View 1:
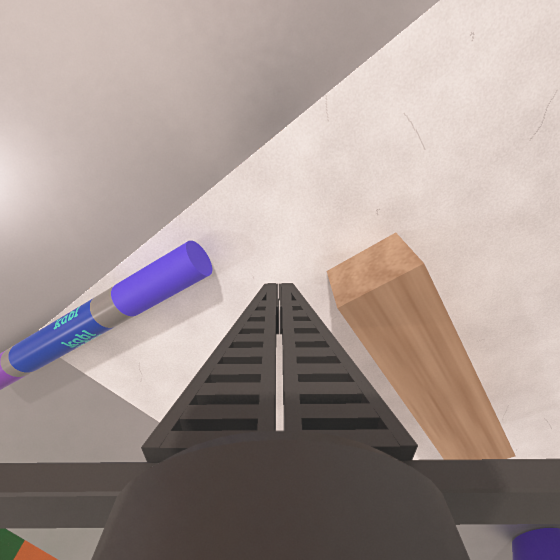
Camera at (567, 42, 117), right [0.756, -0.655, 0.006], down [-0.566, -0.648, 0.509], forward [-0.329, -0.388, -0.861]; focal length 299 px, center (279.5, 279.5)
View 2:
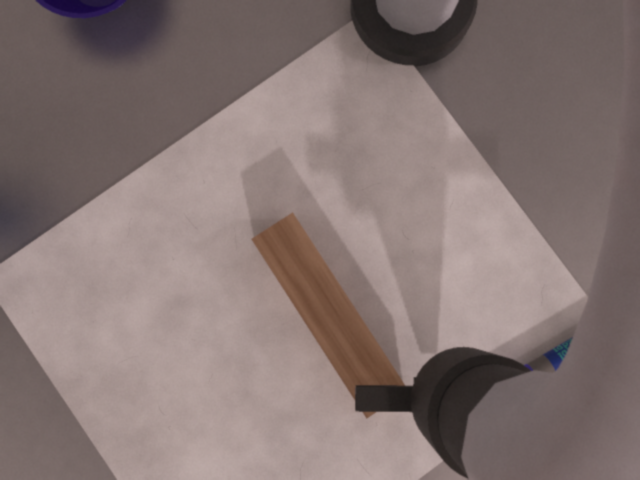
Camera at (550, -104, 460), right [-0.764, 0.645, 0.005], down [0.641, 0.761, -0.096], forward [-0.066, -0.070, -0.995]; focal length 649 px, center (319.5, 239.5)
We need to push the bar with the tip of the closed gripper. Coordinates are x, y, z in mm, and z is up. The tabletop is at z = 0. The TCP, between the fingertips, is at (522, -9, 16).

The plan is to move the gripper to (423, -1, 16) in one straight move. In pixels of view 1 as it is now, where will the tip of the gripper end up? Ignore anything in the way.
(120, 393)

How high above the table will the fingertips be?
16 mm

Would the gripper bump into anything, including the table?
No

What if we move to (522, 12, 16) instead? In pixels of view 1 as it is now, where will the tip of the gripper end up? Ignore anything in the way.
(241, 261)

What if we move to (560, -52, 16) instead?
(412, 310)

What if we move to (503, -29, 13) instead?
(275, 341)

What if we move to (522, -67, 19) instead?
(358, 376)

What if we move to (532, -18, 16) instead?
(311, 296)

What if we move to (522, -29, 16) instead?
(308, 325)
